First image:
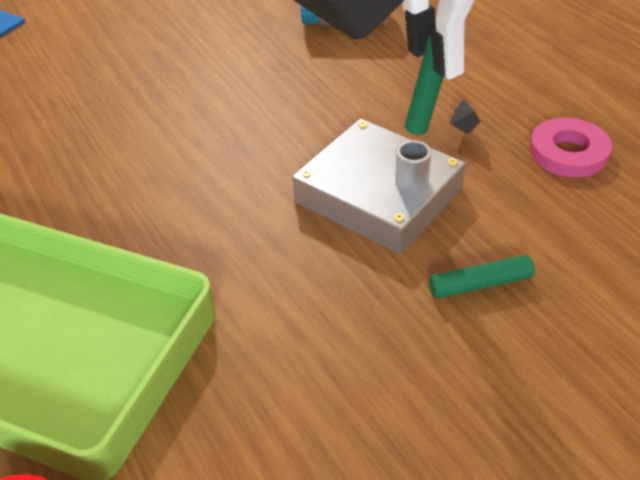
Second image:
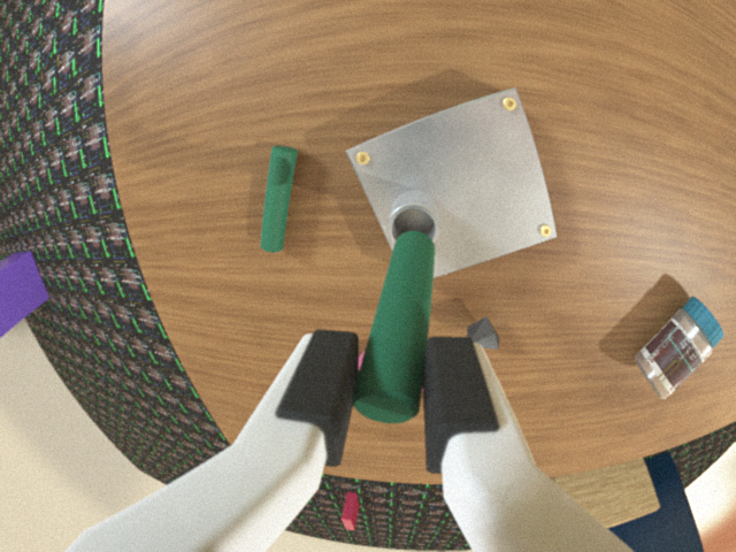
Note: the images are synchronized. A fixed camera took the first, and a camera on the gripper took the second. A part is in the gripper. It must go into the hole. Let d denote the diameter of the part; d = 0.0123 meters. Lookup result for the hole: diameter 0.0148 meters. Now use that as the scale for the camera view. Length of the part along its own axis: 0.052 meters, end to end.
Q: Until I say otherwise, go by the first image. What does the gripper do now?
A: Tilt the part's rear end 10° left and 3° toward the camera, pivoting on its tip. Then push it straight in.
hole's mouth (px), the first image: x=413, y=151
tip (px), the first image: x=415, y=129
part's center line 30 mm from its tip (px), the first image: x=430, y=79
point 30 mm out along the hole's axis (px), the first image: x=416, y=103
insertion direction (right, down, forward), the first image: [0.03, 0.70, 0.71]
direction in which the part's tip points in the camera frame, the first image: [-0.15, 0.71, 0.69]
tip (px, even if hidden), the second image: x=414, y=247
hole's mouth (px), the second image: x=413, y=229
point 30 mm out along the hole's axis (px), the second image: x=411, y=270
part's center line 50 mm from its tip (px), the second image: x=386, y=399
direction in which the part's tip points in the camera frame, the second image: [0.21, -0.61, 0.76]
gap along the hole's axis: 13.7 mm
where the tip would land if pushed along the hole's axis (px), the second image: x=415, y=231
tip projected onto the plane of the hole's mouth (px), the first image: x=414, y=150
